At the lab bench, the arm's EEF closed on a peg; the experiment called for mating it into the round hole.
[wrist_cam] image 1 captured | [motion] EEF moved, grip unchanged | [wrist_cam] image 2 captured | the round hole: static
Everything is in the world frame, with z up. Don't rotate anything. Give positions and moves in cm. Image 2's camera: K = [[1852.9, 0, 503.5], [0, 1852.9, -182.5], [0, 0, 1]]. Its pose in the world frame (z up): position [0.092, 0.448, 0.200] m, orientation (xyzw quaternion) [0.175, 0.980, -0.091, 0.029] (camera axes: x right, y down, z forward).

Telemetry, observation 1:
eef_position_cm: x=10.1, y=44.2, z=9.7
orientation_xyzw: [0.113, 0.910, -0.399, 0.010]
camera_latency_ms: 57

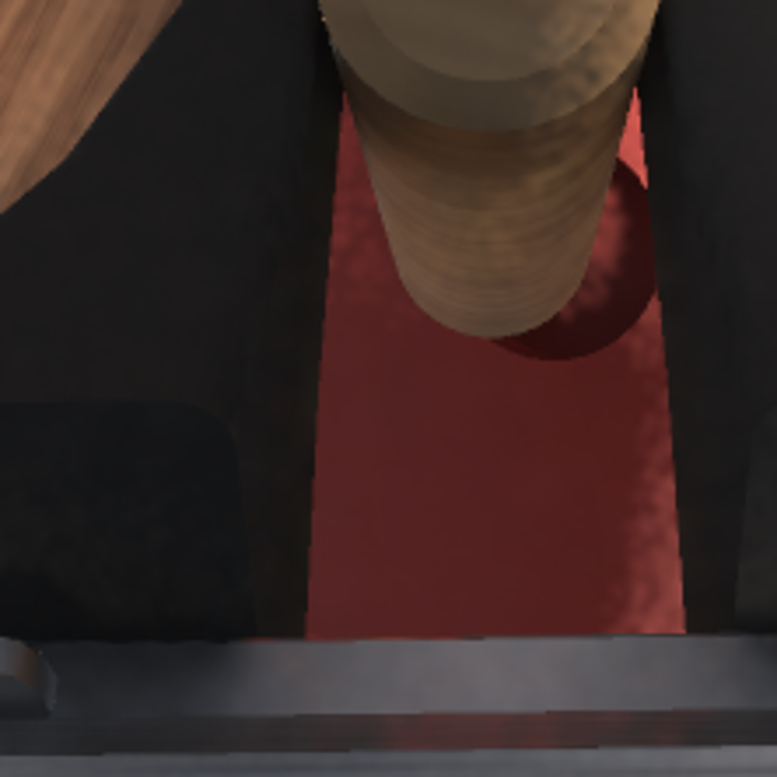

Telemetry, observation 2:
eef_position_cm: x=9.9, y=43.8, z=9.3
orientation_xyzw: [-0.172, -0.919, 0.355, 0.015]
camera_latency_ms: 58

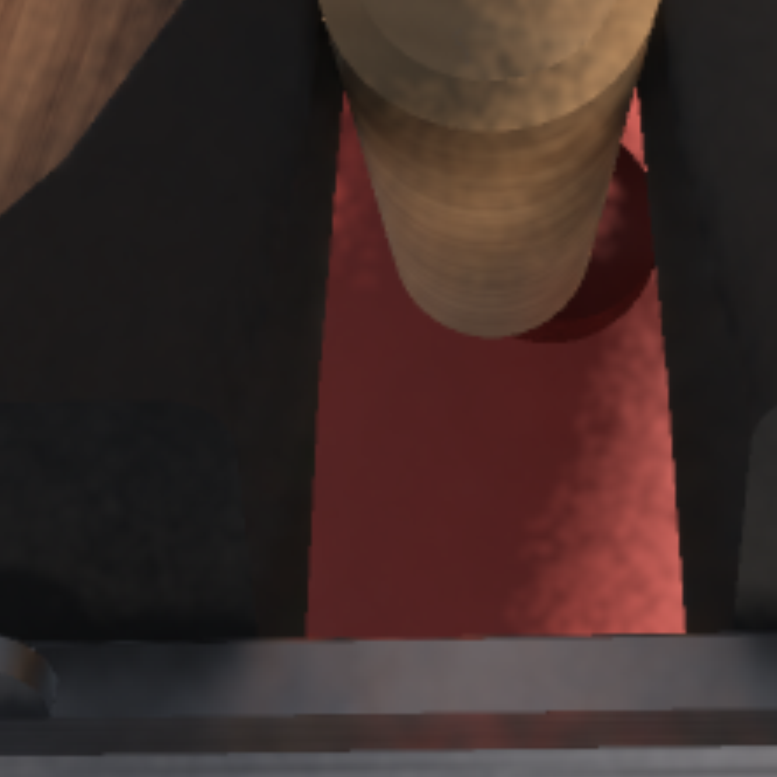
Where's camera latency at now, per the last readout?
58 ms
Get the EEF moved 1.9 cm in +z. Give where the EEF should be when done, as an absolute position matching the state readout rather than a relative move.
x=9.9, y=43.8, z=11.2
